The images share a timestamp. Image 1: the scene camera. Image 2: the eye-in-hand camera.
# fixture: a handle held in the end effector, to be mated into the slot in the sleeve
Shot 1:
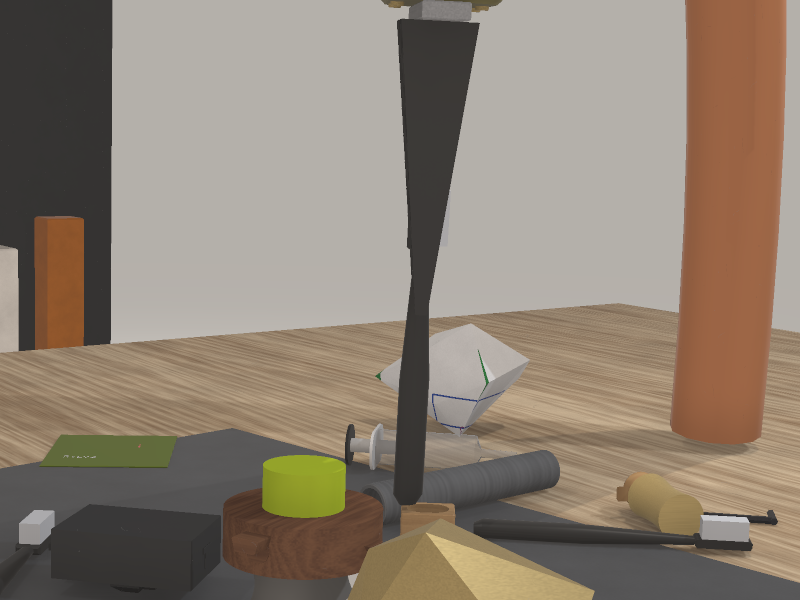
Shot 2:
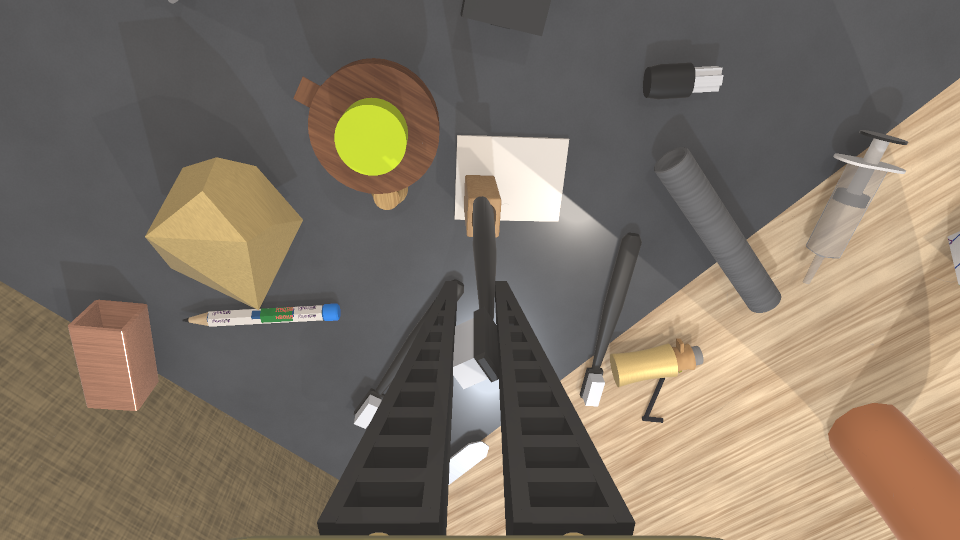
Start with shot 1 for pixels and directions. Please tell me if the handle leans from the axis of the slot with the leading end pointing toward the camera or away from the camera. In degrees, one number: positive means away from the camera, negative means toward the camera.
3
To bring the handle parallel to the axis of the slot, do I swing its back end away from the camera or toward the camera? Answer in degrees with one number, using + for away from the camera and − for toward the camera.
3
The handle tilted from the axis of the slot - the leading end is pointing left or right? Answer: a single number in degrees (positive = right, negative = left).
-1
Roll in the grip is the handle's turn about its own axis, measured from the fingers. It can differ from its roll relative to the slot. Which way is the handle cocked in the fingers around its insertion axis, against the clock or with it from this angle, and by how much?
Against the clock, 29°
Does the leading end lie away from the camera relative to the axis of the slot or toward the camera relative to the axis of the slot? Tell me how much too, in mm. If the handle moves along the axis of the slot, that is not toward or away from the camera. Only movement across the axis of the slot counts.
Toward, 1 mm
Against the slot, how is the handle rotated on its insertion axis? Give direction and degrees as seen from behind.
Anticlockwise 32°
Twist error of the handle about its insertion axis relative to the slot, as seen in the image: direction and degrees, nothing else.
counterclockwise 32°
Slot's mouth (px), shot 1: (428, 508)
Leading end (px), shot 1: (407, 503)
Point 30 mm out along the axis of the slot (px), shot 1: (430, 434)
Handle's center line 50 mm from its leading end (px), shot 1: (414, 380)
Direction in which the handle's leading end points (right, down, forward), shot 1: [-0.05, 0.98, 0.19]
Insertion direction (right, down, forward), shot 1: [-0.03, 0.99, 0.13]
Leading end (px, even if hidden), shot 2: (483, 204)
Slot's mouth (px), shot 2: (483, 218)
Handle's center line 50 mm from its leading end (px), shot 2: (484, 249)
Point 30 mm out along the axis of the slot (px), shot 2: (488, 243)
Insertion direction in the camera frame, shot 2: [-0.06, -0.47, 0.88]
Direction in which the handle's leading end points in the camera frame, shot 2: [0.00, -0.49, 0.87]
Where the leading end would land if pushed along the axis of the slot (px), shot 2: (483, 202)
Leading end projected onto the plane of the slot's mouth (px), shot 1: (407, 508)
